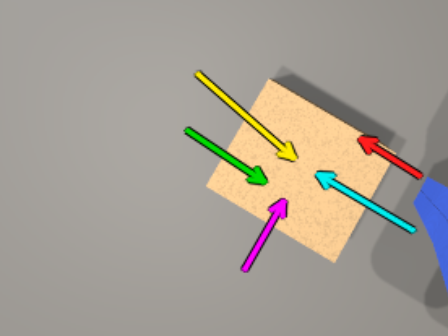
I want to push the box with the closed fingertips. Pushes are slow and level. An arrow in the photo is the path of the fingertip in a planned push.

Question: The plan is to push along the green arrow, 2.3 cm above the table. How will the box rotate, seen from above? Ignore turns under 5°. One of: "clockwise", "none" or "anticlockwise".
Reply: anticlockwise
